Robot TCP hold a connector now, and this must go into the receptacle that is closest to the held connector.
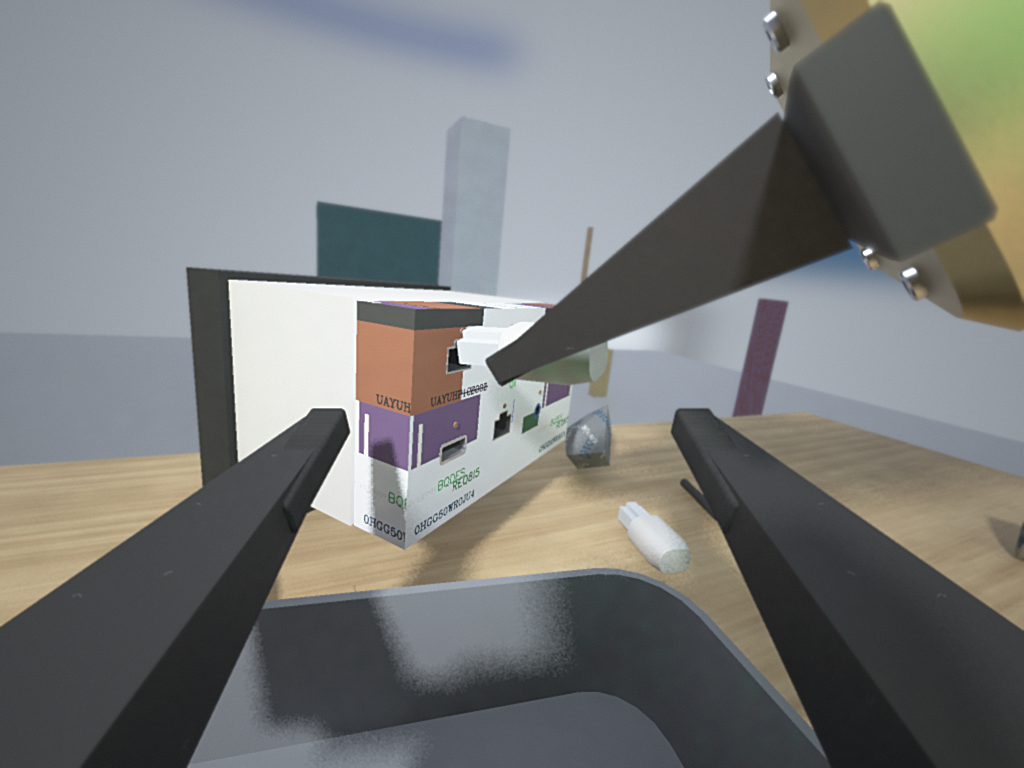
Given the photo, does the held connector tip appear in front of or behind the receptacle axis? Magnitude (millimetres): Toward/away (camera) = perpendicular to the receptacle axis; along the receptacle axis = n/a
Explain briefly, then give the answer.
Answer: Leading end at (469, 346), receptacle at (459, 358)
Gap along the axis ≈ 6.1 mm
Pushed straight in, it lands at (452, 343)
Its miss has a component of 9.9 px toward the viewer
Scale that way ≈ 1.9 px/mm
Offset = 9.9 / 1.9 = 5.2 mm
Answer: 5.2 mm in front
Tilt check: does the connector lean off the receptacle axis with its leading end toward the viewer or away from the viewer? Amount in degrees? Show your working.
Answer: If it were straight, the connector would be seen about 56° from end-on
It's seen about 55° from end-on
Its rear end leans 56 - 55 = 1° toward the viewer, so its leading end points away from the viewer
Answer: 1° away
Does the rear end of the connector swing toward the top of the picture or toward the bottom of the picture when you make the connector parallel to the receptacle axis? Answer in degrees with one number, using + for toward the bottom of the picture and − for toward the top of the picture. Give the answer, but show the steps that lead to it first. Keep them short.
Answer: Leading end at (469, 346)
30 mm back along its center line: (563, 353)
If it were straight, that would be at (562, 364)
The difference has a component of 11.1 px toward the top of the picture
At about 3.81 px/mm, that's 11.1 / 3.81 = 2.9 mm
Its rear end leans asin(2.9 / 30) = 6° that way, so its leading end points toward the bottom of the picture
Answer: +6
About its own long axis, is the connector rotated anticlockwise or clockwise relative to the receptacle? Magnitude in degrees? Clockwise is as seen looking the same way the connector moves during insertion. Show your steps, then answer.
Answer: Across its leading end, its midline runs from (467, 332) to (470, 361)
Matched to the receptacle, that would run from (469, 332) to (469, 361)
So it's rolled about 11° anticlockwise
Answer: 11° anticlockwise
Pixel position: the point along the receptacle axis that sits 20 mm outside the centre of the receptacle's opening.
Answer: (515, 370)
